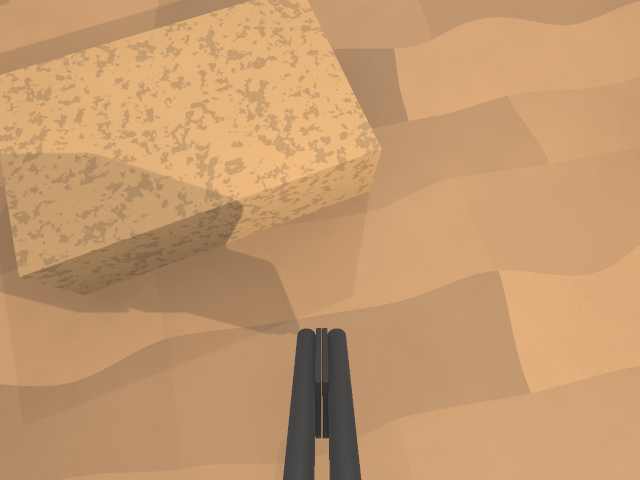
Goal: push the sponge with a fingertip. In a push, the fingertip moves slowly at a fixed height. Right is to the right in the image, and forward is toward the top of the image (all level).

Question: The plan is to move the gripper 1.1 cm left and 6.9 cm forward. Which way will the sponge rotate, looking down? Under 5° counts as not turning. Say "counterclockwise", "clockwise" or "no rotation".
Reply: counterclockwise

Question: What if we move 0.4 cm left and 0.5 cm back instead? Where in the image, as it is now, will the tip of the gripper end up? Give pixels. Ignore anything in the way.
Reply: (305, 372)
